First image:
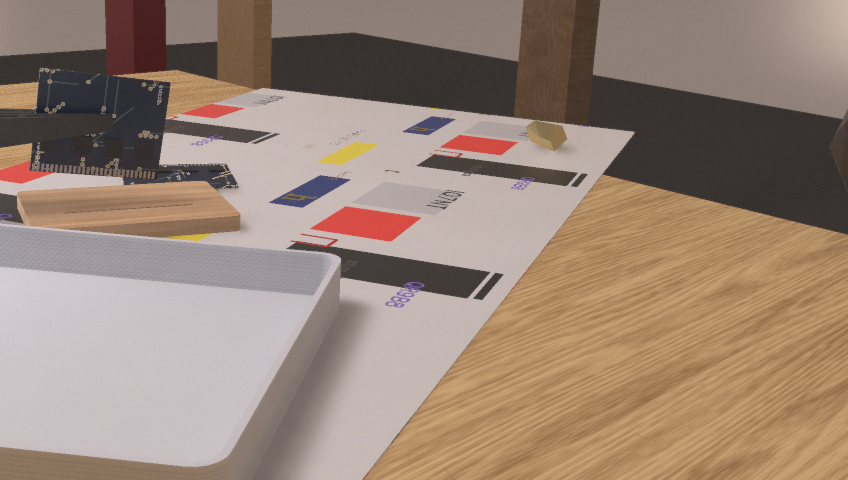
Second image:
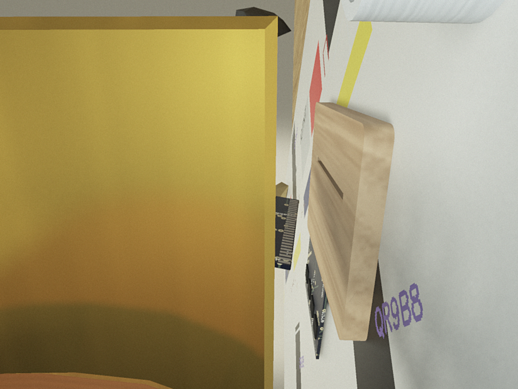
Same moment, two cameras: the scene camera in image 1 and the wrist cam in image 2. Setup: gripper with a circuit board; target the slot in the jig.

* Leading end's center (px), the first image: (94, 175)
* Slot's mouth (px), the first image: (130, 208)
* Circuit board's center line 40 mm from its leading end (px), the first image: (104, 92)
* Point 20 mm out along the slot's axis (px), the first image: (129, 165)
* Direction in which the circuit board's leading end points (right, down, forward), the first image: [-0.22, 0.92, 0.34]
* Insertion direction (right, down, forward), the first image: [-0.06, 0.95, 0.30]
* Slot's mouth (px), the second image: (327, 174)
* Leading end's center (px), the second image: (295, 228)
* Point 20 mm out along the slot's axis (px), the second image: (274, 172)
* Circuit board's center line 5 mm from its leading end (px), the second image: (282, 225)
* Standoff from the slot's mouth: 12.0 mm
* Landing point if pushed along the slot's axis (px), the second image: (328, 229)
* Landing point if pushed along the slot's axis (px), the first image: (95, 199)
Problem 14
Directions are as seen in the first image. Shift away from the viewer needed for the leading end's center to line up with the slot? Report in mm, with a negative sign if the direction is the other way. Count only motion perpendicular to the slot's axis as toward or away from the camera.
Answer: -14.8
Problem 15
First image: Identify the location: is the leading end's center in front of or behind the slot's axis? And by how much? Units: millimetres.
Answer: Behind, 14.8 mm
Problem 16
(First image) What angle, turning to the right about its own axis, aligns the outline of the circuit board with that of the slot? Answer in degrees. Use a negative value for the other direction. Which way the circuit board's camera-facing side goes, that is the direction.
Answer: 1.4
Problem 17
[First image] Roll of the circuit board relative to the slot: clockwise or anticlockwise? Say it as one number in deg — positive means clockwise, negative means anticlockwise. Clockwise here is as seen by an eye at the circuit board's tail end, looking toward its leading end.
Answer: 1.4
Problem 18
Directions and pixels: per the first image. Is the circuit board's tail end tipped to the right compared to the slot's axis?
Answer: Yes
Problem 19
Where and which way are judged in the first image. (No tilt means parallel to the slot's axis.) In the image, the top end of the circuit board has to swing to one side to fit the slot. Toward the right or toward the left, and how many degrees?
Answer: Toward the left, 8.2°
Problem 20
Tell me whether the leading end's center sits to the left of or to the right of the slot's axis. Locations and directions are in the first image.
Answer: Left
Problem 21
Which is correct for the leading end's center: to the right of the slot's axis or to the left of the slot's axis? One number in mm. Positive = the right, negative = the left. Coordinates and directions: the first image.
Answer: -15.5
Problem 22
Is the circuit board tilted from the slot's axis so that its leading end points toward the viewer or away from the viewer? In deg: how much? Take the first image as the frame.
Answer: Away, 5.0°
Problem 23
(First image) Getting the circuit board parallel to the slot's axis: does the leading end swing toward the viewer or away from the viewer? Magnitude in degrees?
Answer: Toward, 5.0°
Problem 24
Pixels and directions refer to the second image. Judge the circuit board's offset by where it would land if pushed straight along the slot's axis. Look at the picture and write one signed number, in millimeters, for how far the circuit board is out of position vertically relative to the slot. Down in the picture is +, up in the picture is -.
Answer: +20.4 mm
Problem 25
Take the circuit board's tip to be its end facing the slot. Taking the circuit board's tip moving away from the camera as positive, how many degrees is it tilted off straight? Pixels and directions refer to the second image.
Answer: -4.9°
